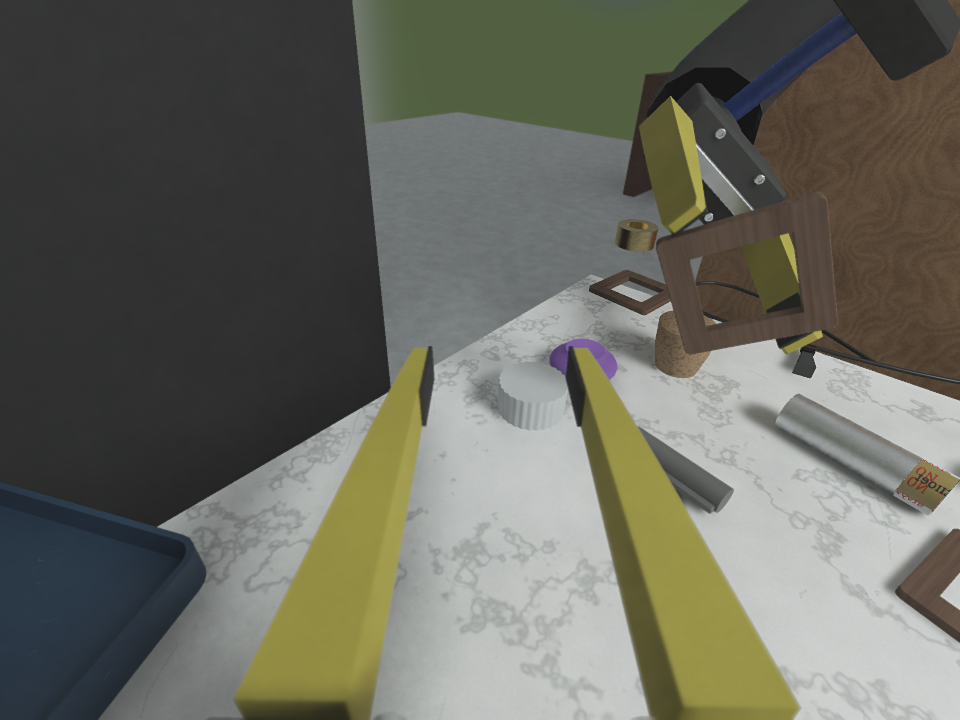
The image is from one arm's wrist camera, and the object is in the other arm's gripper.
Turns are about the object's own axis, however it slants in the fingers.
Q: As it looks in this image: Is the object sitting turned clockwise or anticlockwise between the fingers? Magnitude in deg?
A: Clockwise, 25°
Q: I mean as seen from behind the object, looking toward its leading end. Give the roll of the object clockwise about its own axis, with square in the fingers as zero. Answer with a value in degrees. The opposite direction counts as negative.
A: -25
